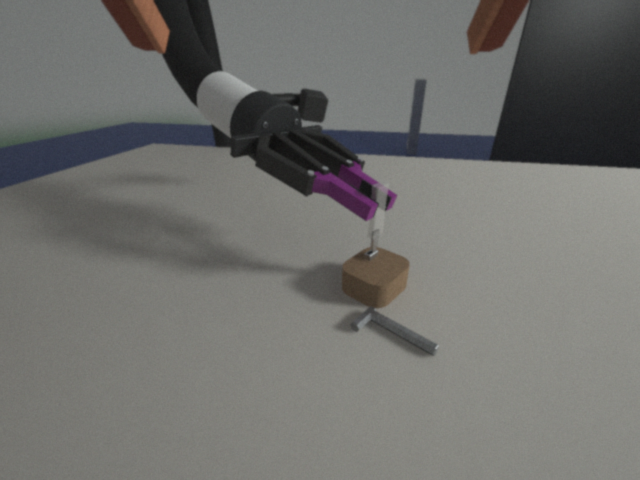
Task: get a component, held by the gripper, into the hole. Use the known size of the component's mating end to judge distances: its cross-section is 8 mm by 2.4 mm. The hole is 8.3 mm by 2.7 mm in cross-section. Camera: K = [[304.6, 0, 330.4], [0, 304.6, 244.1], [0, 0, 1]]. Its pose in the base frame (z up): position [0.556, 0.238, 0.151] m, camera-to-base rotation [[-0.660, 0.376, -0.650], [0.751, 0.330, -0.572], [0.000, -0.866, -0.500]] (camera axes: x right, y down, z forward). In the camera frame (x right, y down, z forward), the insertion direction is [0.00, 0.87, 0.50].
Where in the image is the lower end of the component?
x=373, y=251
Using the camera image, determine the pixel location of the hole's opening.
x=371, y=252
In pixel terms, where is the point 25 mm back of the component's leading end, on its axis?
x=376, y=222
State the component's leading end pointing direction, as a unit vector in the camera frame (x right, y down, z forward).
[-0.02, 0.87, 0.49]
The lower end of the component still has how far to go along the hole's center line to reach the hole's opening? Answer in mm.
1.3 mm
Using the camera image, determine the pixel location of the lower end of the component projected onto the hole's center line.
x=371, y=250
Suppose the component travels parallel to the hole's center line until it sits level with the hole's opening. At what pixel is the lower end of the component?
x=373, y=252
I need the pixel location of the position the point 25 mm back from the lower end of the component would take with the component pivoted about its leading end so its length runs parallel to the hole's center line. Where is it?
x=376, y=222
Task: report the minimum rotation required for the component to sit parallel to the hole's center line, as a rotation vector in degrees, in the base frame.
[0, 2, 0]
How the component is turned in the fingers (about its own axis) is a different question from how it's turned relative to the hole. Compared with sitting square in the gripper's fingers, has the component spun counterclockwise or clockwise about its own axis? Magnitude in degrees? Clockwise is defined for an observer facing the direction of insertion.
Unclear from this view: somewhere between 12 deg clockwise and 33 deg counterclockwise. A closer look or another angle would help.
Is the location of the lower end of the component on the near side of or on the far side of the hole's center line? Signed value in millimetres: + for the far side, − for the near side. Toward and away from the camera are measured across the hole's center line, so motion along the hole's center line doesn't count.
-1.1
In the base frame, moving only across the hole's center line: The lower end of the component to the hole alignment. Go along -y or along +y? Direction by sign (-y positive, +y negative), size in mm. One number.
+2.2
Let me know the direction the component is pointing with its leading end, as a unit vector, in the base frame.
[0.03, 0.00, -1.00]
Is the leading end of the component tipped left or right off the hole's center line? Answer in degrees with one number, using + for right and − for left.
-1
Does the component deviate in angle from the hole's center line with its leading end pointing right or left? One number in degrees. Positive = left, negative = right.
+1
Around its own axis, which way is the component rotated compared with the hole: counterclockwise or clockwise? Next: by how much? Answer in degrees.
Unclear from this view: somewhere between 18 deg clockwise and 27 deg counterclockwise. I'd look again from closer, or from another side.
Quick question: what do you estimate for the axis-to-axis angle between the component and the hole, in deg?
2 deg
